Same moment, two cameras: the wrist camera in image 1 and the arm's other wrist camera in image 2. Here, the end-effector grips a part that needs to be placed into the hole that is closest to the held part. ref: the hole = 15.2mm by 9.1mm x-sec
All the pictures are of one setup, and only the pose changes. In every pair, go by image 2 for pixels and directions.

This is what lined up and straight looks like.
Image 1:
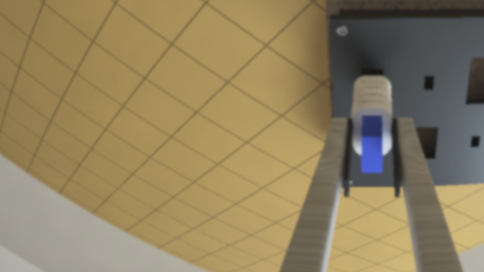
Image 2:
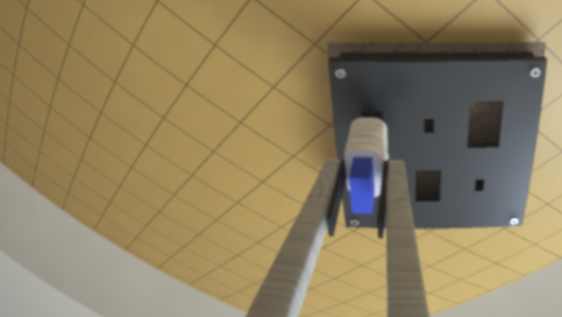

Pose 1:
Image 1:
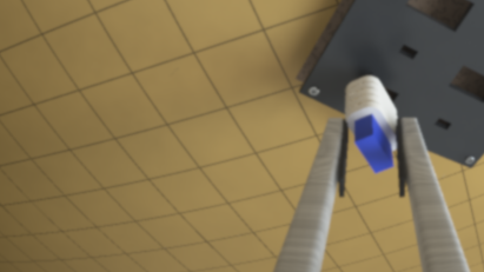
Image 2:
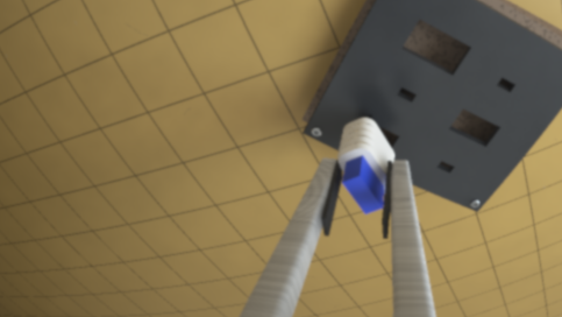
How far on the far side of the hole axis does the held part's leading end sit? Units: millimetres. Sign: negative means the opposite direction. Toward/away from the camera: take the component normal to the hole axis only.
-5.1

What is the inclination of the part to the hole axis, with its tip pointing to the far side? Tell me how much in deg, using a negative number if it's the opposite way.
1.6
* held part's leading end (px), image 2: (371, 127)
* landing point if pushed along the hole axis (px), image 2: (371, 126)
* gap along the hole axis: 0.9 mm

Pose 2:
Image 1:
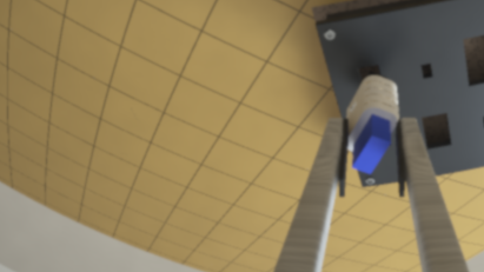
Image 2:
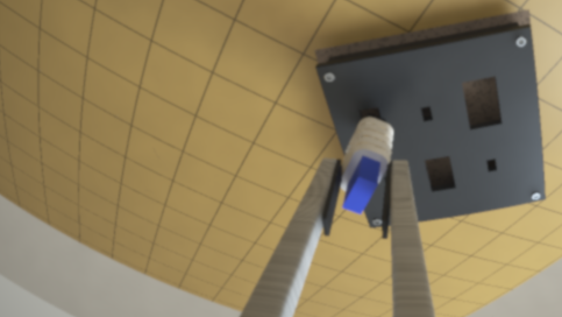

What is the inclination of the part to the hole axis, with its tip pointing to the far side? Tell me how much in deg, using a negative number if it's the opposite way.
0.0
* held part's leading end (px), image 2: (371, 125)
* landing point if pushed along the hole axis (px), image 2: (372, 123)
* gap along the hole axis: 2.4 mm

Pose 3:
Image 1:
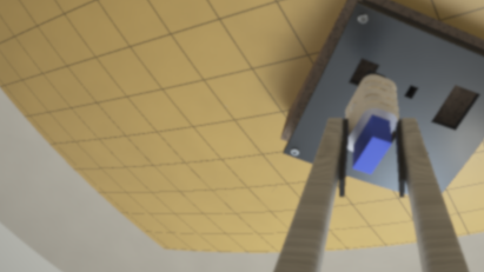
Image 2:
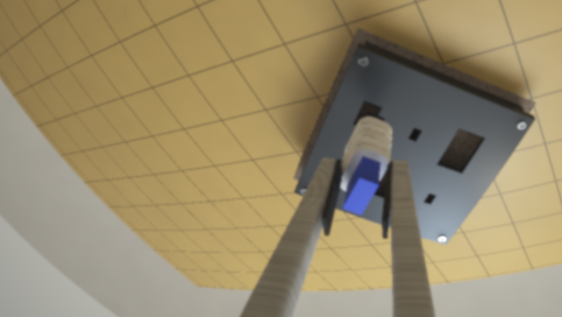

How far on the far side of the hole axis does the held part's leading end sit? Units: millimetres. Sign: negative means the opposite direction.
-4.8

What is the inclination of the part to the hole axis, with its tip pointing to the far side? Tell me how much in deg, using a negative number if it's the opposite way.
-0.6
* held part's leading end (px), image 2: (370, 124)
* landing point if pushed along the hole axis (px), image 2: (372, 108)
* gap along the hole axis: 14.3 mm

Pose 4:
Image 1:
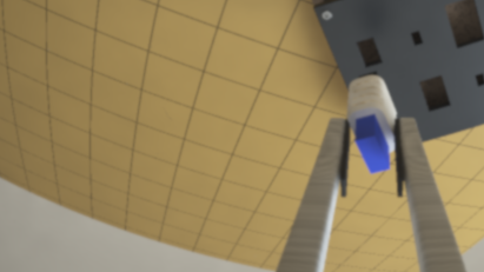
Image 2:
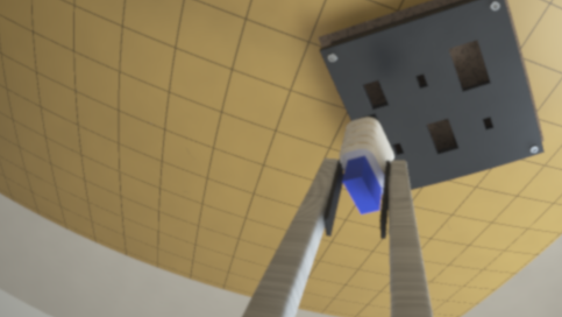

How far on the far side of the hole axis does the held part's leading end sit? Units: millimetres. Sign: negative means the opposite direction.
-1.3

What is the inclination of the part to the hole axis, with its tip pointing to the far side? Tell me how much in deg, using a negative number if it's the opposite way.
-0.1
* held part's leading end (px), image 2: (373, 125)
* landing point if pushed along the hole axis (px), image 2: (378, 93)
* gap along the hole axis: 32.1 mm
